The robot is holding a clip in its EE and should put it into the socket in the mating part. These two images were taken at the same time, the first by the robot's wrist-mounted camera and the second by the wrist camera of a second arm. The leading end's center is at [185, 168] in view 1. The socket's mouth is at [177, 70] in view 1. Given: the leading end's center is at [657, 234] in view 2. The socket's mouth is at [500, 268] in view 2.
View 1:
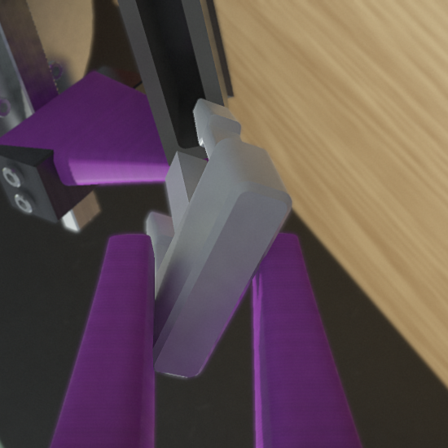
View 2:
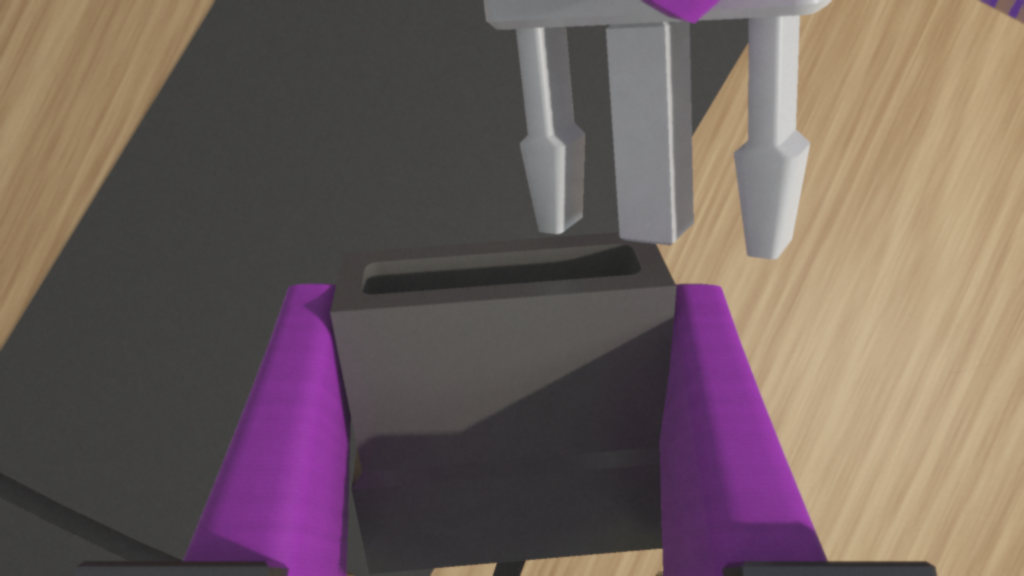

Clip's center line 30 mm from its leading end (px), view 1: [206, 254]
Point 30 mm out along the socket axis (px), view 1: [177, 155]
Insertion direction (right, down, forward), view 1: [-0.03, -0.63, 0.78]
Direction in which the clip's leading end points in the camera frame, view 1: [-0.13, -0.55, 0.83]
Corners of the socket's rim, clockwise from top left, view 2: [365, 262], [630, 242], [643, 273], [360, 295]
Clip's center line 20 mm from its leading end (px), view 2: [649, 58]
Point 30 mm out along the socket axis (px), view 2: [485, 14]
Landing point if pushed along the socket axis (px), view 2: [655, 269]
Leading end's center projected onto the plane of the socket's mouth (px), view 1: [185, 155]
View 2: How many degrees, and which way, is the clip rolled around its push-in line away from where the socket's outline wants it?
37° clockwise.
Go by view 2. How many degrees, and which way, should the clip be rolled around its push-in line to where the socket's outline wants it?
37° counterclockwise.
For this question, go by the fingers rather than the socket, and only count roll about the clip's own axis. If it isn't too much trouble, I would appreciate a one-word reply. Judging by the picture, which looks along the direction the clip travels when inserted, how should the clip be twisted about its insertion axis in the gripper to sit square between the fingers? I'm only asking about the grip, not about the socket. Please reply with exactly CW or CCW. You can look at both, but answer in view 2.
CCW
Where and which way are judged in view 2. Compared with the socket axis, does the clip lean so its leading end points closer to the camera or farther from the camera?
Closer
